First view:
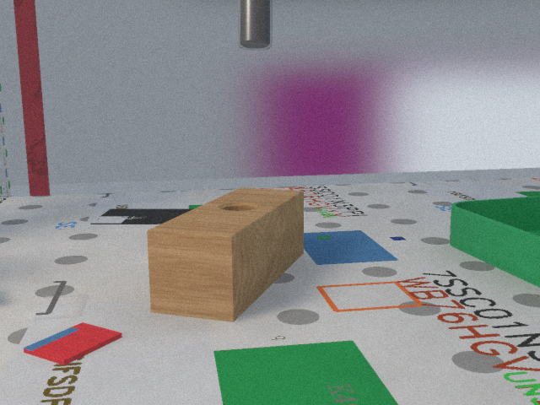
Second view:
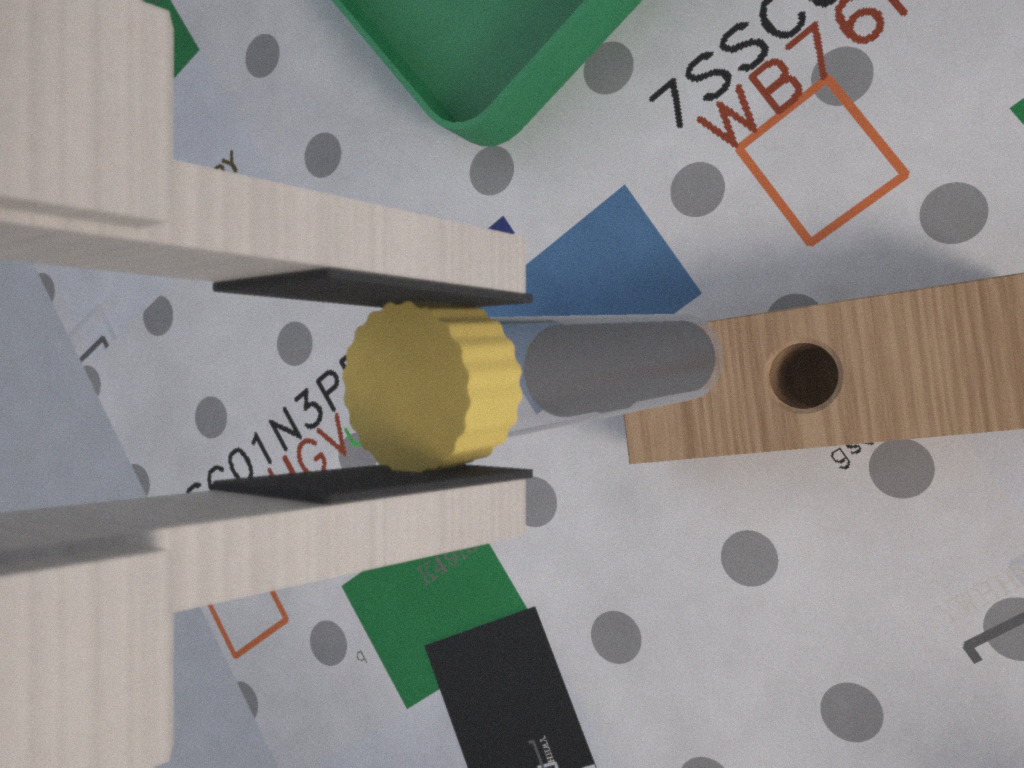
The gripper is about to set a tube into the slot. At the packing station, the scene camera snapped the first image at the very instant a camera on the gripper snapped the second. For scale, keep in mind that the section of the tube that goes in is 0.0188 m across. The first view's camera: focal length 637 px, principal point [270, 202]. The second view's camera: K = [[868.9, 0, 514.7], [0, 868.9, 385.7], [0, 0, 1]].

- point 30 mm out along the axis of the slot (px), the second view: [789, 374]
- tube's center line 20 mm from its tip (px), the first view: [255, 9]

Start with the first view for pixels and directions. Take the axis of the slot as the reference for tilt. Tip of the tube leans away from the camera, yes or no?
No

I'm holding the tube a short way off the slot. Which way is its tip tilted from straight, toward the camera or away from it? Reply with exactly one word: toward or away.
toward
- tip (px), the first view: [254, 46]
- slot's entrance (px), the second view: [802, 375]
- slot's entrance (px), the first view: [239, 206]
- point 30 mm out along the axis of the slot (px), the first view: [238, 151]
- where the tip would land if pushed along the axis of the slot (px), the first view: [257, 201]
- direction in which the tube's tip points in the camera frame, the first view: [-0.01, 1.00, -0.02]

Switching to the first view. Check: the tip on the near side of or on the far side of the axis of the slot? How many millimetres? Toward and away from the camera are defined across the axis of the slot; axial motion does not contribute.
far side, 12 mm

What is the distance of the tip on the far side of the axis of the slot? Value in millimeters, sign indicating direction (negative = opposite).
12
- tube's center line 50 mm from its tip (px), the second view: [557, 371]
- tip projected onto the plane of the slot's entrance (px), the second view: [750, 365]
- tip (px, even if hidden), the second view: [683, 357]

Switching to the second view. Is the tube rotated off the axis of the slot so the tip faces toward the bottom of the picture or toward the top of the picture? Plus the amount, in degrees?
up, 4 degrees

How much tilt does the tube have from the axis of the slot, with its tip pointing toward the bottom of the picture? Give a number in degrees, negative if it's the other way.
-4
